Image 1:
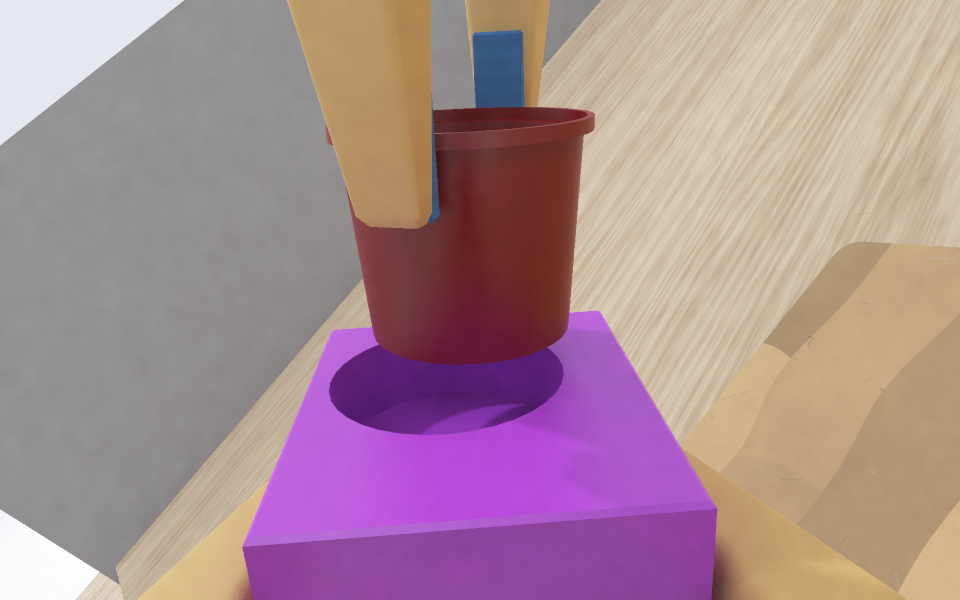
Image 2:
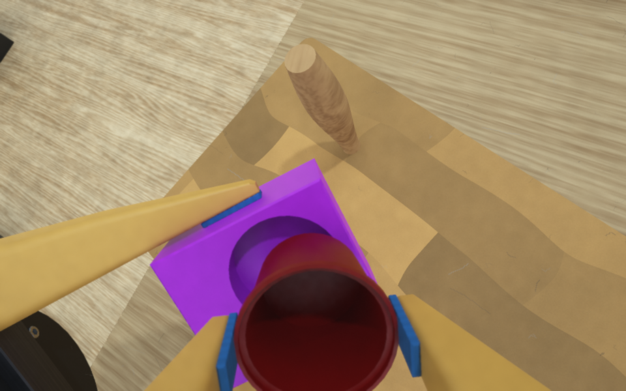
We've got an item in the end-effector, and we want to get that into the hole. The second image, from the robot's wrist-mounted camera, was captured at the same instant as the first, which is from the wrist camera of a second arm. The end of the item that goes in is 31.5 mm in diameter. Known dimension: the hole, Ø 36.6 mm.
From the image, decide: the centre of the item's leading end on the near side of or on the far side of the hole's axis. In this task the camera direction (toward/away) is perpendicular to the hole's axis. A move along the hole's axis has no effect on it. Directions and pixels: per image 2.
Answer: Far side

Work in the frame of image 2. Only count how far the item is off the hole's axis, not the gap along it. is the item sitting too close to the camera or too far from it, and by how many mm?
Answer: too far from the camera, 1.3 mm

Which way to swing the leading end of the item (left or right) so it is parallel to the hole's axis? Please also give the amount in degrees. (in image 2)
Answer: 0°

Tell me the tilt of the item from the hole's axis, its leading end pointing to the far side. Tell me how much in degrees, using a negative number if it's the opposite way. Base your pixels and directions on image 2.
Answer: -1
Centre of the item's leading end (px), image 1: (470, 323)
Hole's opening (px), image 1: (446, 373)
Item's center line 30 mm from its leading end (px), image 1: (461, 135)
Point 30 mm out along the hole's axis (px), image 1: (430, 183)
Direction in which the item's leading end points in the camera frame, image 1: [0.04, 0.94, 0.34]
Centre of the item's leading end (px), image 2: (310, 281)
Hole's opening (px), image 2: (286, 271)
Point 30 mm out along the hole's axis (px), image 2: (285, 318)
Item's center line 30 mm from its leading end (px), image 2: (316, 335)
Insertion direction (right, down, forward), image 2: [-0.04, -0.23, 0.97]
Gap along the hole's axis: 5.8 mm
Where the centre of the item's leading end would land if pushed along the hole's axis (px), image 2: (310, 274)
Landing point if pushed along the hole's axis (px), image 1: (473, 355)
